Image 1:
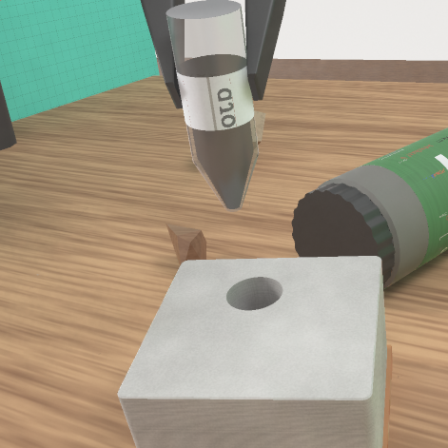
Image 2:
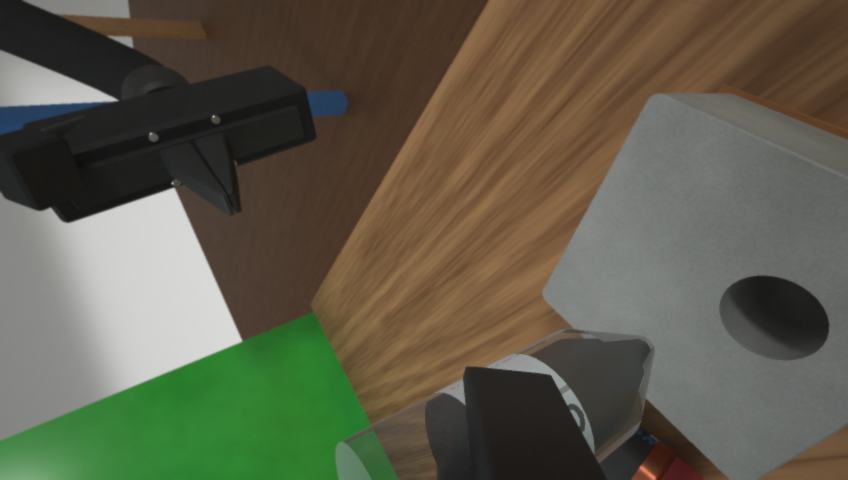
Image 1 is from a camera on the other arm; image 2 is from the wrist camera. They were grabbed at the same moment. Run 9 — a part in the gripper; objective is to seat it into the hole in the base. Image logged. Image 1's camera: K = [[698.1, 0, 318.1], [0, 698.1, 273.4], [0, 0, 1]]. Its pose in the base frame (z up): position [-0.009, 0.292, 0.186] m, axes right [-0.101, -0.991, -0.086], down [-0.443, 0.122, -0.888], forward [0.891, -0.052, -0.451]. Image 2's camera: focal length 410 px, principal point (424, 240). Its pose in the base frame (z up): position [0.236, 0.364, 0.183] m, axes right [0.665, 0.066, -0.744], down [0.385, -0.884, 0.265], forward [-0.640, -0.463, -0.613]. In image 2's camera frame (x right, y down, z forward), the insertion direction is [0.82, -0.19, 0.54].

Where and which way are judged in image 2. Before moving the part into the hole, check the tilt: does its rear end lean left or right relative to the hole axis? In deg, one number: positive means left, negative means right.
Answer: 1
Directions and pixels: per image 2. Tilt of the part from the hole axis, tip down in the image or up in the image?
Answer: Up
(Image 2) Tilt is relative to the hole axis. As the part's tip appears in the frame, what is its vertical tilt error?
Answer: Tip tilted up
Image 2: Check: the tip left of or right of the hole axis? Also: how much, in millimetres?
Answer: Left, 10 mm
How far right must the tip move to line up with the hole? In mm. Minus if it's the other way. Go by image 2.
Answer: 10
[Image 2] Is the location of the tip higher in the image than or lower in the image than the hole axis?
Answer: Higher
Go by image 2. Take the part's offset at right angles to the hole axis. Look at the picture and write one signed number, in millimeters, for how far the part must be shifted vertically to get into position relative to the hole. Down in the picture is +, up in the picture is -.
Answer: +3 mm
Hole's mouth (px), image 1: (254, 293)
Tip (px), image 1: (233, 208)
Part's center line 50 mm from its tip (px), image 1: (212, 64)
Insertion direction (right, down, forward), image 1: [0.10, 0.83, 0.56]
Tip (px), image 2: (642, 347)
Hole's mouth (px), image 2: (769, 317)
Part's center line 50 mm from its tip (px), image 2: (464, 462)
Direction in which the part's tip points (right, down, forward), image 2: [0.83, -0.22, 0.52]
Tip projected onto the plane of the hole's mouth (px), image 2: (726, 294)
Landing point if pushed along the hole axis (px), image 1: (253, 309)
